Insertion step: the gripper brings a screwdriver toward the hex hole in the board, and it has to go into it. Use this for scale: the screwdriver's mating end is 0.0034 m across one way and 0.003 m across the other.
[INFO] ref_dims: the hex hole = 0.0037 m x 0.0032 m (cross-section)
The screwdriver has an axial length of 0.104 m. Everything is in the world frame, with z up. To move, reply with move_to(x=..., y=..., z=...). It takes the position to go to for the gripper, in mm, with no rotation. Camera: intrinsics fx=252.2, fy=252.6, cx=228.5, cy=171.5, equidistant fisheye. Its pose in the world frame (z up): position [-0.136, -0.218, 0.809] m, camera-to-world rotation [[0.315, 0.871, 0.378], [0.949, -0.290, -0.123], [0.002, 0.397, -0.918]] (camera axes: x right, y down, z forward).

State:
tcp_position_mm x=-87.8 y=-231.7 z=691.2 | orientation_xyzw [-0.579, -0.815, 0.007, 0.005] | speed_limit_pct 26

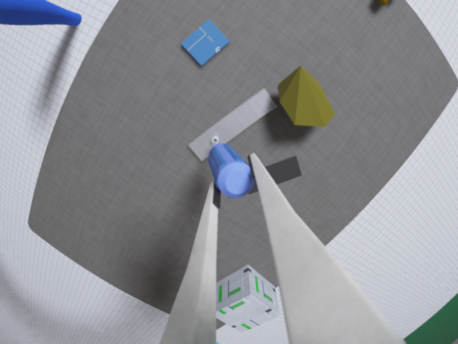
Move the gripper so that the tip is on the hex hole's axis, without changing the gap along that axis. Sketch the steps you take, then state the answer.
Now at x=-87.8 y=-231.7 z=691.2
Move by x=-0.3 y=0.5 z=0.0
x: -87.8 - 0.3 = -88.1
y: -231.7 + 0.5 = -231.2
z: 691.2 + 0.0 = 691.2
Answer: move_to(x=-88.1, y=-231.2, z=691.2)
